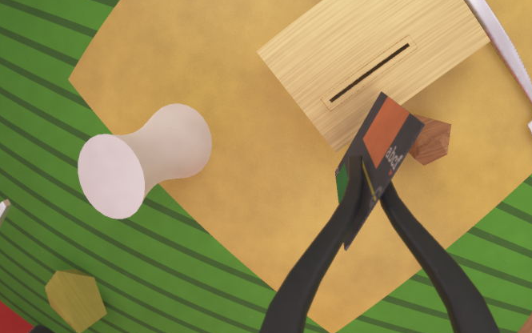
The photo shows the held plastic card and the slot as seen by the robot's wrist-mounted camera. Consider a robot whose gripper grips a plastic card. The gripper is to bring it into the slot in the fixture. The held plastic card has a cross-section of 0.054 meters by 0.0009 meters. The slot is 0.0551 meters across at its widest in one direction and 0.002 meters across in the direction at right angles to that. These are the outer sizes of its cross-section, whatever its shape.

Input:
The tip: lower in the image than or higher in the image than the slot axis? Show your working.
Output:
Tip at (358, 132), slot at (369, 72)
Gap along the axis ≈ 1.5 mm
Pushed straight in, it lands at (358, 132)
Its miss has a component of 59.7 px toward the bottom of the picture
Scale that way ≈ 1.74 px/mm
Offset = 59.7 / 1.74 = 34.3 mm
Final answer: Lower

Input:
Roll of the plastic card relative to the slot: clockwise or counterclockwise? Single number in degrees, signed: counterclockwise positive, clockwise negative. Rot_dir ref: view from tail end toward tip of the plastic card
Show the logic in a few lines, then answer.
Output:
Across its tip, its midline runs from (336, 169) to (380, 93)
Matched to the slot, that would run from (322, 158) to (394, 105)
So it's rolled about 24° counterclockwise
Final answer: +24

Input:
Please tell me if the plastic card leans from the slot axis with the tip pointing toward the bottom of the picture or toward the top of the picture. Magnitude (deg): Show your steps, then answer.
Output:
Tip at (358, 132)
50 mm back along its center line: (369, 159)
If it were straight, that would be at (362, 153)
The difference has a component of 6.3 px toward the bottom of the picture
At about 2.22 px/mm, that's 6.3 / 2.22 = 2.8 mm
Its tail end leans asin(2.8 / 50) = 3° that way, so its tip points toward the top of the picture
Final answer: Up, 3 deg

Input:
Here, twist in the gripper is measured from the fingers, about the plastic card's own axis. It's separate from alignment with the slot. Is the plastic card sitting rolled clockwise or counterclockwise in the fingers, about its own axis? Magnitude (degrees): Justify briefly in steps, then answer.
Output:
Across its tip, its midline runs from (336, 169) to (380, 93)
Square in the fingers, that would run from (359, 174) to (357, 87)
So it's rolled about 31° clockwise
Final answer: Clockwise, 31 deg

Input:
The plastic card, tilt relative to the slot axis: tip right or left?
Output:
Left

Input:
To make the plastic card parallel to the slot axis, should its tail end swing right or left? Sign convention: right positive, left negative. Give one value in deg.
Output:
-3

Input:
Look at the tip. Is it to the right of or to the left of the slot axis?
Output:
Left
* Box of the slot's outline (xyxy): [329, 43, 409, 102]
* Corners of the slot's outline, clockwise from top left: (329, 99), (407, 43), (409, 46), (332, 102)
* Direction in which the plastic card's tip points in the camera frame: [-0.10, -0.34, 0.93]
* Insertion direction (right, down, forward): [-0.04, -0.29, 0.96]
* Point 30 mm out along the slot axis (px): (374, 73)
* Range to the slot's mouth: 20.3 cm
